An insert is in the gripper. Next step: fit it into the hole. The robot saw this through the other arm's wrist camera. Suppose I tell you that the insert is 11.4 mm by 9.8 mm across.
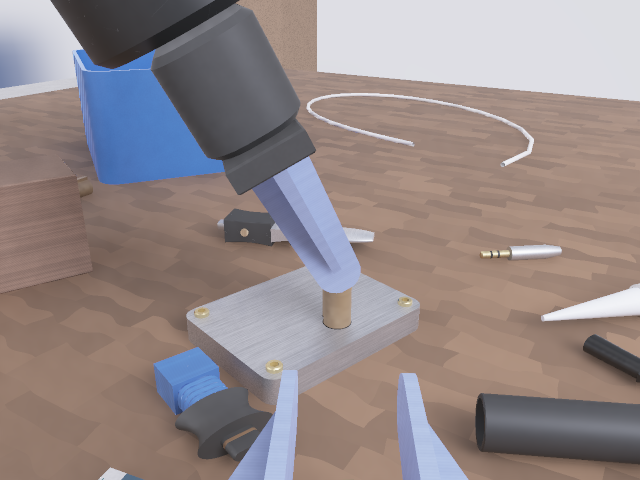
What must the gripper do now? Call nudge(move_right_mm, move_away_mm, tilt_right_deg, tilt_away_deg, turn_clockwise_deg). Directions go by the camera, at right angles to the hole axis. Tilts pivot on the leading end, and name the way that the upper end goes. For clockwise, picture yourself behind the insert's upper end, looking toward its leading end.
nudge(0.0, -0.1, 0, 0, 0)
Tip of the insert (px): (337, 321)
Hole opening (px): (336, 321)
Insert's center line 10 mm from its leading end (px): (337, 296)
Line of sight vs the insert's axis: 58 deg
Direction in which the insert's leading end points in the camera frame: [0.00, 0.91, 0.41]
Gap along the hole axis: 0.2 mm
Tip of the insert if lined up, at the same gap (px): (336, 321)
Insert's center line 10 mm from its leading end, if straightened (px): (337, 296)
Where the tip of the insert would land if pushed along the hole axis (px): (337, 321)
